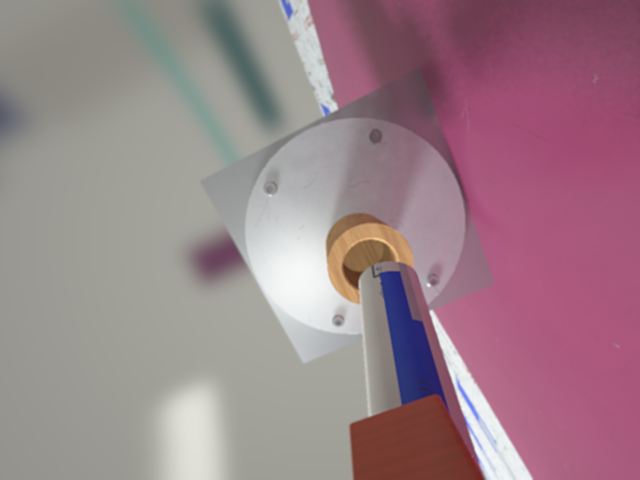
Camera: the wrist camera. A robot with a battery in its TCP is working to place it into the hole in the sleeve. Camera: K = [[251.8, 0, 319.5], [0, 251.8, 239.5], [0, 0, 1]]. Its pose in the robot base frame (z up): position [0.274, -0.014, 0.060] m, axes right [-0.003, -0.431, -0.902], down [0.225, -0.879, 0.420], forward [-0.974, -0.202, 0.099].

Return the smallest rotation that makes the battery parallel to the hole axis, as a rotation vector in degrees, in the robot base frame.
[0, 14, 21]
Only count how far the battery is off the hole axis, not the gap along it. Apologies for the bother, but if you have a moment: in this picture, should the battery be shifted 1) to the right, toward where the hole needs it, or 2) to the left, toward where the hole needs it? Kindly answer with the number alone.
2
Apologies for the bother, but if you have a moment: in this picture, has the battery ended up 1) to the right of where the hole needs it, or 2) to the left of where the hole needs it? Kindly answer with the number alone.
1
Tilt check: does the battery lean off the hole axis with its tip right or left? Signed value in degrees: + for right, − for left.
4
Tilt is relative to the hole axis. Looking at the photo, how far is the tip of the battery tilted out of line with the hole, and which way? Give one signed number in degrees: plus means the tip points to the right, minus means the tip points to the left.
4°
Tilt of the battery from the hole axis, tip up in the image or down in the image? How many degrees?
up, 25°
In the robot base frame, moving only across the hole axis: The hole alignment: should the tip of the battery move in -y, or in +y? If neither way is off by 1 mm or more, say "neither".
+y
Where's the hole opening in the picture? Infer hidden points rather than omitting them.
(370, 265)
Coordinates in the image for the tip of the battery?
(387, 281)
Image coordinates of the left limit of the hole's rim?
(343, 265)
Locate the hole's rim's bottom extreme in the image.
(369, 291)
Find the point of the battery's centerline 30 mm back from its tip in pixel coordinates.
(407, 381)
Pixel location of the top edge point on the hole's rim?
(371, 239)
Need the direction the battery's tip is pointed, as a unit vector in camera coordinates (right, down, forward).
[0.06, -0.62, 0.79]
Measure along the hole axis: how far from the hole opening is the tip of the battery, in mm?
13.7 mm
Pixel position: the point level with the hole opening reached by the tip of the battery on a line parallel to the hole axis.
(378, 267)
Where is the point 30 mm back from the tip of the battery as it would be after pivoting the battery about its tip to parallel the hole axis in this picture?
(426, 338)
